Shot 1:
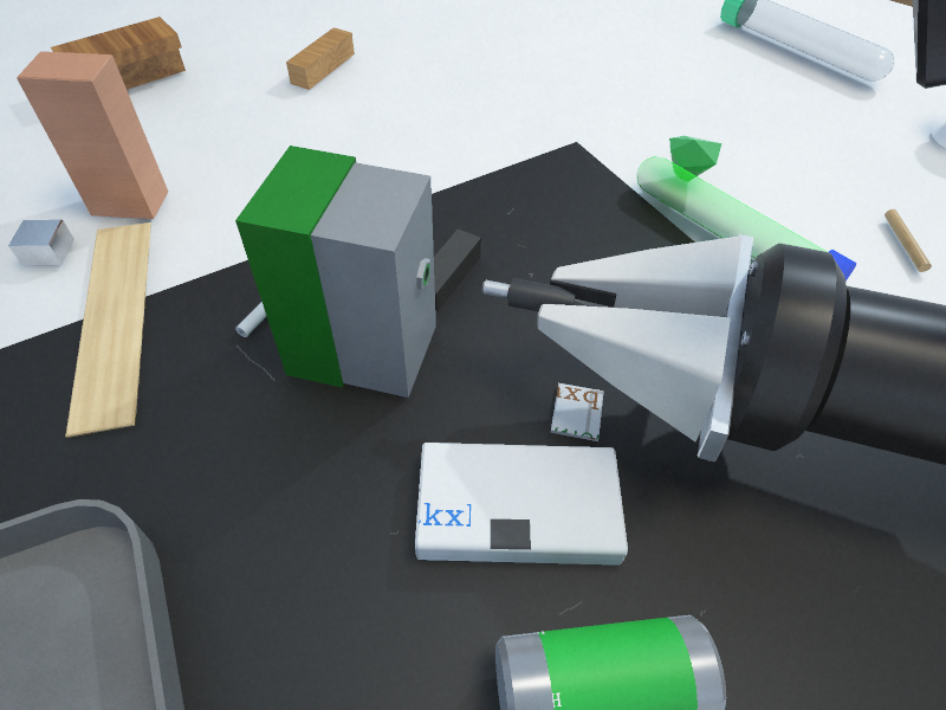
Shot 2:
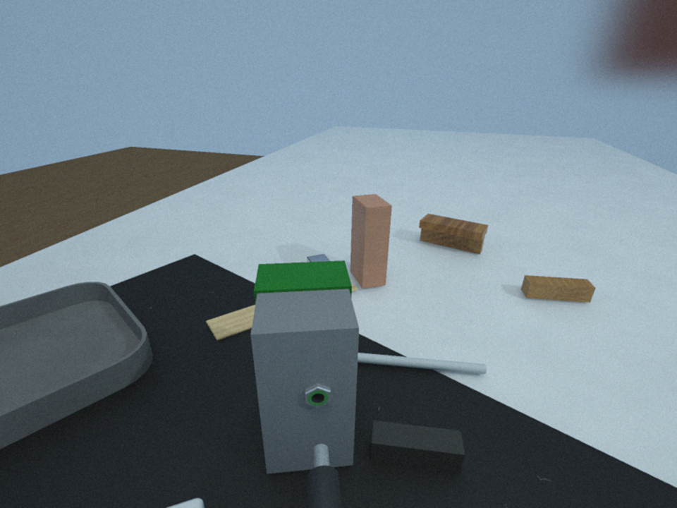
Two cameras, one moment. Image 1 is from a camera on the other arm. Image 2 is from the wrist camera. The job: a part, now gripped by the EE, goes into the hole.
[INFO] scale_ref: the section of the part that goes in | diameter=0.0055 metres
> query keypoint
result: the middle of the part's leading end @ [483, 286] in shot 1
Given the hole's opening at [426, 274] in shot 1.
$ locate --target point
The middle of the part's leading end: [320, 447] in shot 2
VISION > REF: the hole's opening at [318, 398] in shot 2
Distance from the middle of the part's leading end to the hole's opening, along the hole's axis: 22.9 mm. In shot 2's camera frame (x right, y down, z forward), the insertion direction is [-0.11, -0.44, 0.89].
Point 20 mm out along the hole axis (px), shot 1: [476, 284]
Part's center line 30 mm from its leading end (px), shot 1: [559, 301]
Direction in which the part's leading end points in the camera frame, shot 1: [-0.97, -0.20, 0.15]
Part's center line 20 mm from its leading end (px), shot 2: [324, 503]
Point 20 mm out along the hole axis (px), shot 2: [321, 439]
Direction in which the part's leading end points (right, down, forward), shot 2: [-0.11, -0.42, 0.90]
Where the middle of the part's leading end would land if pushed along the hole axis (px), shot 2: [316, 398]
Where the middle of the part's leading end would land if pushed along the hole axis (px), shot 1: [426, 275]
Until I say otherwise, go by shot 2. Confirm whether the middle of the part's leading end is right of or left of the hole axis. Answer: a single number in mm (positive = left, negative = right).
0.5
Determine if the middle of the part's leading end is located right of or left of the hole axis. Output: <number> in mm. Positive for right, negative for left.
-0.5
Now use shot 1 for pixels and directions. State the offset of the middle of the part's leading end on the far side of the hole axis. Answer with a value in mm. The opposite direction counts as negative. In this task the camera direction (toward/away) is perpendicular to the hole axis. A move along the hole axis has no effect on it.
-0.3
